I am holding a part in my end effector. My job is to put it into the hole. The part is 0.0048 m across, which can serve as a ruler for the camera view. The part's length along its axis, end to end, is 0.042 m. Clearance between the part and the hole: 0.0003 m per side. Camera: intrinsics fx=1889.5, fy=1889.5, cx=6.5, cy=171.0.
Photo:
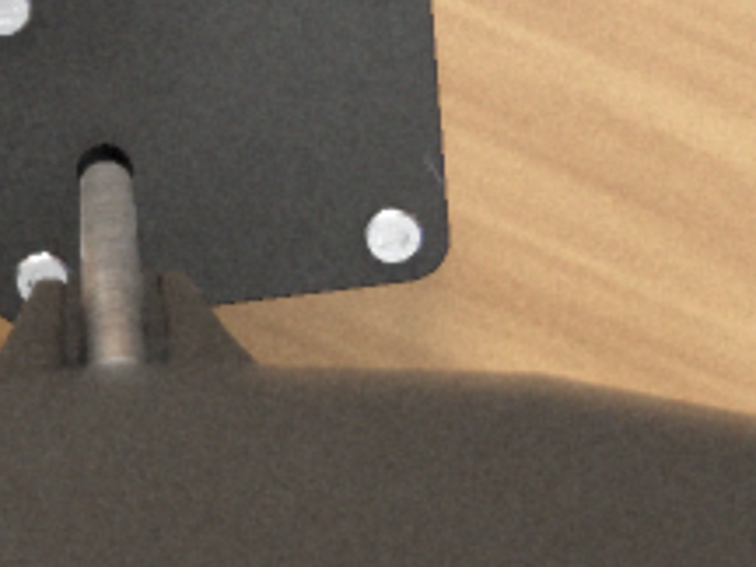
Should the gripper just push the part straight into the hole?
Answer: Yes. It's lined up and straight, so slide it straight in.
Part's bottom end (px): (105, 186)
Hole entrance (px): (104, 170)
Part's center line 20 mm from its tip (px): (110, 269)
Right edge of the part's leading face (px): (131, 184)
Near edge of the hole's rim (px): (102, 144)
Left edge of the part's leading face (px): (79, 188)
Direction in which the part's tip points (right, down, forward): [0.03, -0.33, 0.94]
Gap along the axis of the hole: 5 mm
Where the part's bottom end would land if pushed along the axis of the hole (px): (104, 169)
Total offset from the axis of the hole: 0 mm
